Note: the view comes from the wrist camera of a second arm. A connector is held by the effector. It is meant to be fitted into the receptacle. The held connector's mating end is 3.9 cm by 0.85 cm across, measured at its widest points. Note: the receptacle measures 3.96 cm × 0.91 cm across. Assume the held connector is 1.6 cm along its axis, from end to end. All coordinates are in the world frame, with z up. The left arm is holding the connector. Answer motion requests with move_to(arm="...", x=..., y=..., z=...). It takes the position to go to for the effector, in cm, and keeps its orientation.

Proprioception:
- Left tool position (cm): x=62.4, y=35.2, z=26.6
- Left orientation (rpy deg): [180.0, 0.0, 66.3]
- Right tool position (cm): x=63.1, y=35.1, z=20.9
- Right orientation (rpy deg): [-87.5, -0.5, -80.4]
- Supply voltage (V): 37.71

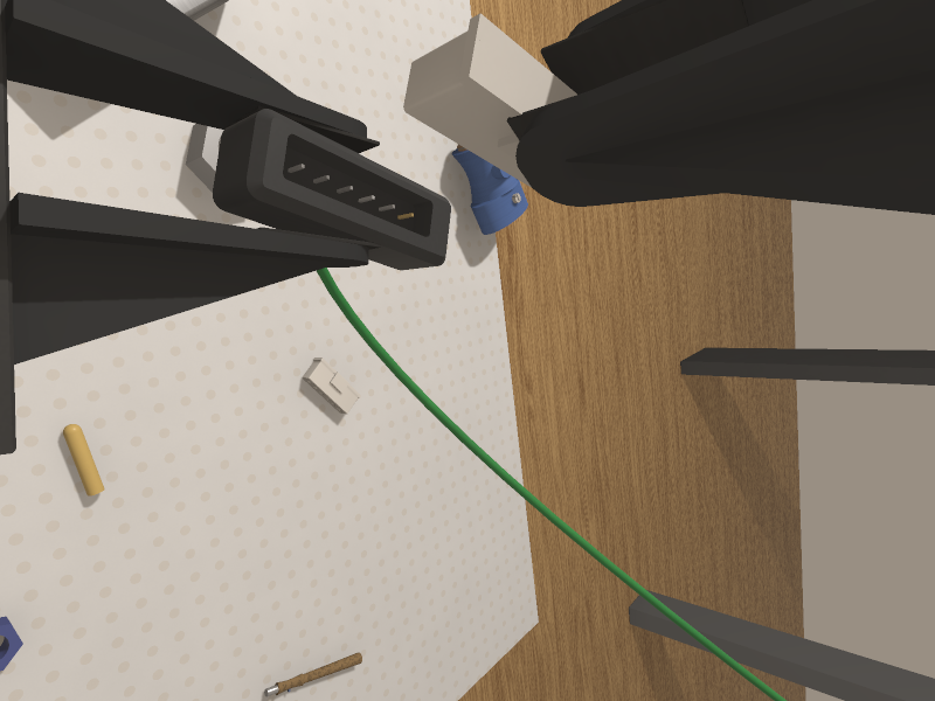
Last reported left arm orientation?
[180.0, 0.0, 66.3]
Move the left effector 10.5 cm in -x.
move_to(arm="left", x=51.9, y=35.2, z=26.6)
